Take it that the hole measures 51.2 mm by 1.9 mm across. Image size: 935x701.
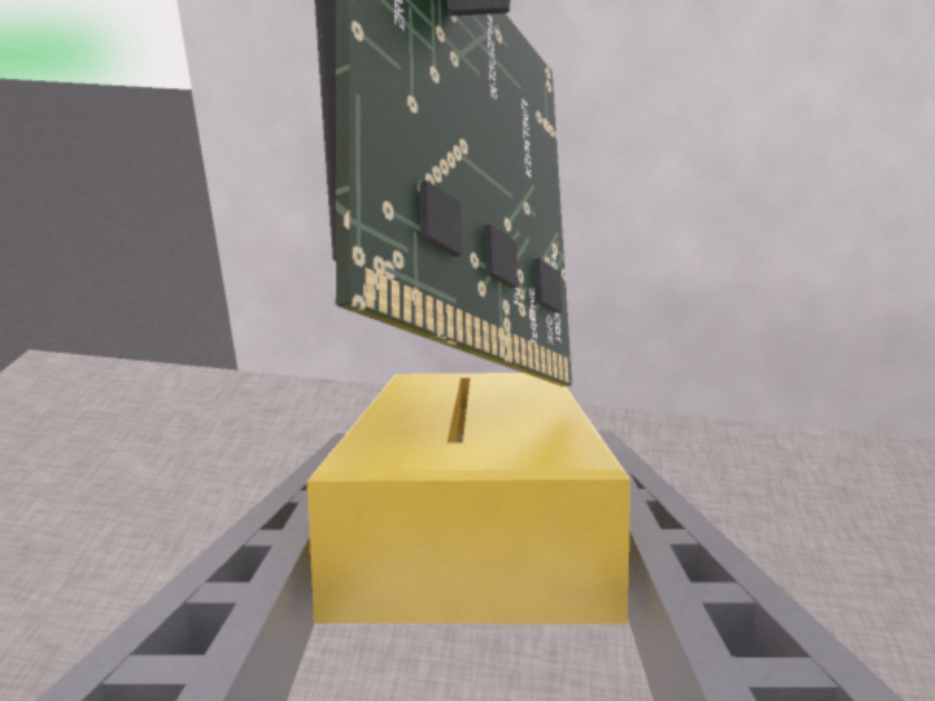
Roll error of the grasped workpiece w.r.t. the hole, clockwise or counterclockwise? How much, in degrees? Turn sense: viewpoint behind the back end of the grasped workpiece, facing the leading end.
Clockwise, 29°
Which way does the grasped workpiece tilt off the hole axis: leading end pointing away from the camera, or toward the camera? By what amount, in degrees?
Toward, 20°
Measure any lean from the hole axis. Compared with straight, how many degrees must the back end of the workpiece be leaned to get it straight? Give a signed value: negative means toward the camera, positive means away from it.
-20°
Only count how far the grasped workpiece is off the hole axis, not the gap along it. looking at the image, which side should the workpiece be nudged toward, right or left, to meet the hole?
left
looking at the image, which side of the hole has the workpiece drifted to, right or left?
right
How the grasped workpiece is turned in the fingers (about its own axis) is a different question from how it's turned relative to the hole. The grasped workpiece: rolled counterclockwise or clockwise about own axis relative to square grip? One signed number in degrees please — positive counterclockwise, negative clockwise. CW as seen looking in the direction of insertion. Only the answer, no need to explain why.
-29
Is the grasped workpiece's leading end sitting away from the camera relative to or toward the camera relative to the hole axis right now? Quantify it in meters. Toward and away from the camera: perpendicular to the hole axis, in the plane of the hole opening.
Toward, 0.0223 m
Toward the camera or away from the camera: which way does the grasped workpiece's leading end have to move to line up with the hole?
Away
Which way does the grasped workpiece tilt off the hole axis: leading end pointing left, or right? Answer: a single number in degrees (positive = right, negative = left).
1
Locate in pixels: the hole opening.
(461, 402)
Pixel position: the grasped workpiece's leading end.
(482, 356)
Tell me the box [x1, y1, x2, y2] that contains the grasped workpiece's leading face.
[339, 305, 570, 387]
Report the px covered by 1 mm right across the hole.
6.6
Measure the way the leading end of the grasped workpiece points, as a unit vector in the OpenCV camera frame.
[0.03, 0.98, -0.19]
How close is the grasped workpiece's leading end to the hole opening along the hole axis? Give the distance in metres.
0.0097 m
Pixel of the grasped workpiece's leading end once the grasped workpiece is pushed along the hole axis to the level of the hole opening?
(483, 436)
